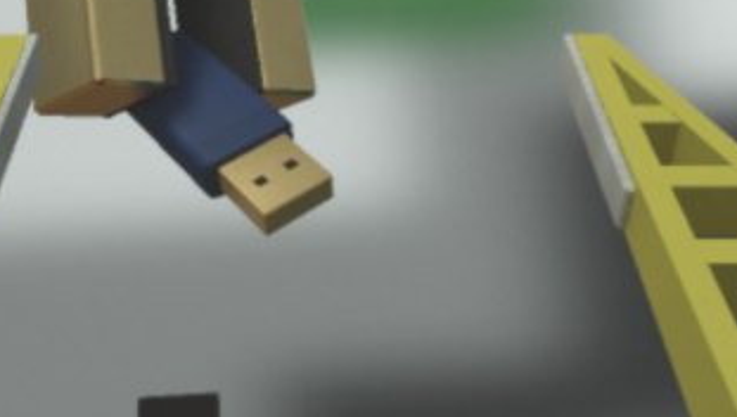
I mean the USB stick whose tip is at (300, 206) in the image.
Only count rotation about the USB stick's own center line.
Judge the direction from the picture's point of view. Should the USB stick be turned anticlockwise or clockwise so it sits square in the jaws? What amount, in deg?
31° clockwise
